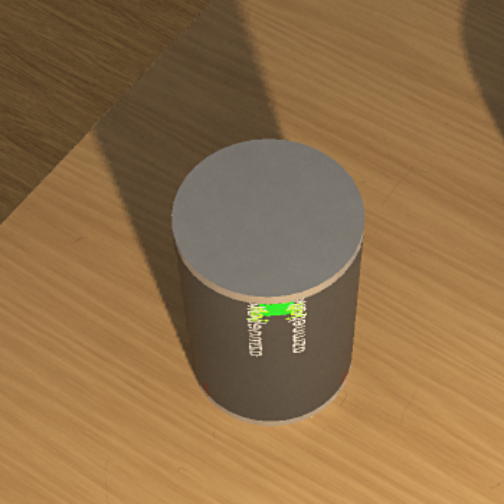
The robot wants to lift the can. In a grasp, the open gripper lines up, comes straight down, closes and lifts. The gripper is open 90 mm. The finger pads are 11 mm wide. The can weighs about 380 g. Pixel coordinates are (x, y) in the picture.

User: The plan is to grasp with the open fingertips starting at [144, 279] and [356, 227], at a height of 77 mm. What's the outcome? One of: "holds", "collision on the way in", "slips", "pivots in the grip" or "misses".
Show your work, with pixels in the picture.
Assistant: Way in: clear.
The fingers overlap it by 33 mm from their tips.
Width at the pads: 73 mm
Once gripped, the pads press on it head-on.
Weight: about 380 g
Center of mass: [270, 290], 6 mm horizontally from the middle of where it's gripped
The pads can hold that.
Answer: holds
